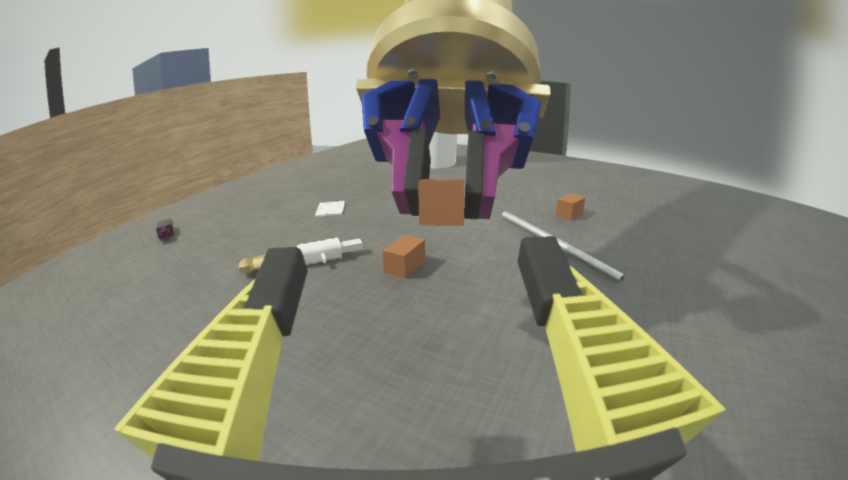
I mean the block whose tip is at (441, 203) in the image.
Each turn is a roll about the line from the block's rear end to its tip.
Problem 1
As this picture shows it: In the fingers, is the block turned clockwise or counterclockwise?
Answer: Counterclockwise
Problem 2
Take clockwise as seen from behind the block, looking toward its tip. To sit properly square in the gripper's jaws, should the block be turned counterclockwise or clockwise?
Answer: Counterclockwise
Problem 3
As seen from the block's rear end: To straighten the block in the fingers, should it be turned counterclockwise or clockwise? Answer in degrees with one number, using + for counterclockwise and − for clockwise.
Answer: 3
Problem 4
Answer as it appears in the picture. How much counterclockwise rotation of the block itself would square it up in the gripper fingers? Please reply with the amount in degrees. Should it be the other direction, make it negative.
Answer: -3
